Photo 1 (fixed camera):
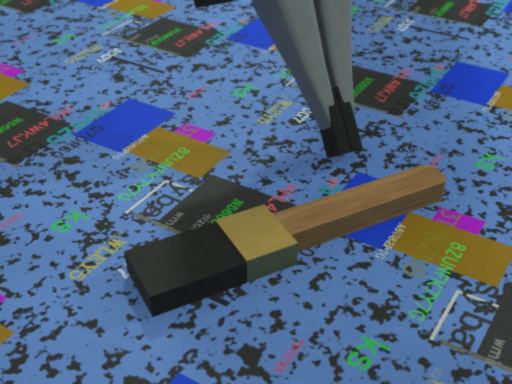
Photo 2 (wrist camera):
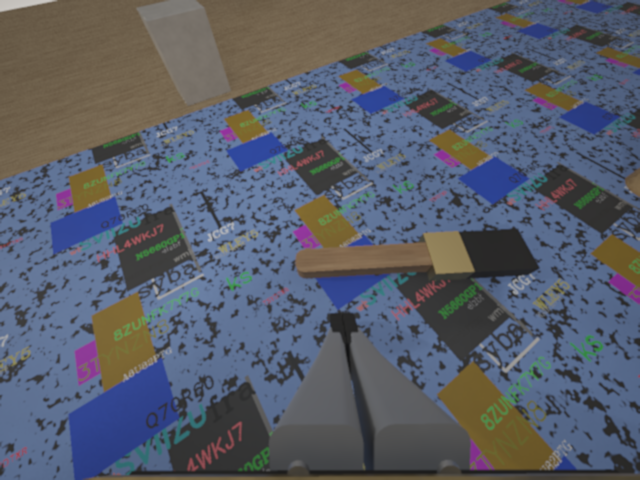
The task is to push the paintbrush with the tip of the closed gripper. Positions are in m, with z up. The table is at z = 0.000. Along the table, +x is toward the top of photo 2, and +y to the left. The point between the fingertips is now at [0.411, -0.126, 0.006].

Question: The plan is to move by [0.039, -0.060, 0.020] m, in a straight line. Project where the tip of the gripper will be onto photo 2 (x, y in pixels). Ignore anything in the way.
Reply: [434, 255]

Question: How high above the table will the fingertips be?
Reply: 0.026 m

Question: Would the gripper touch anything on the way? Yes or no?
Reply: No
